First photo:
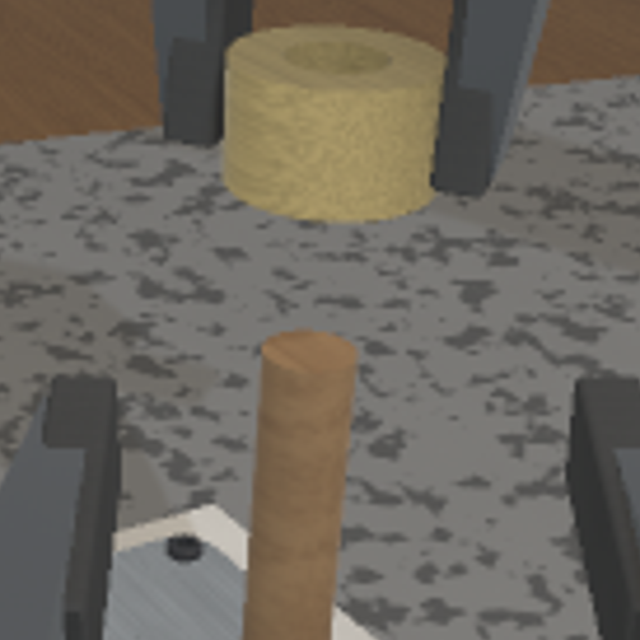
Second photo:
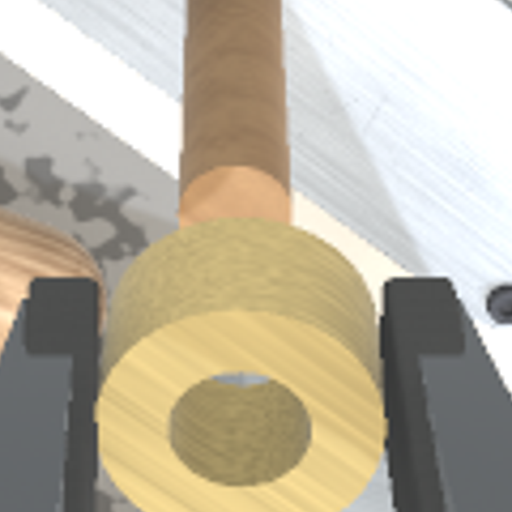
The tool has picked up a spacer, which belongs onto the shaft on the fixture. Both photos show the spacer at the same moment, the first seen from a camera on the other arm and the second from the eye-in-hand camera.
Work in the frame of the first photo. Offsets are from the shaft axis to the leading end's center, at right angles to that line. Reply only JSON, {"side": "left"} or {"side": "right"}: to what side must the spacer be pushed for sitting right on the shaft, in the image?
{"side": "left"}
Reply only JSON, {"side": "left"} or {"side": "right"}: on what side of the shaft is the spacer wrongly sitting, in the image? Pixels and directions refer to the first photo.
{"side": "right"}
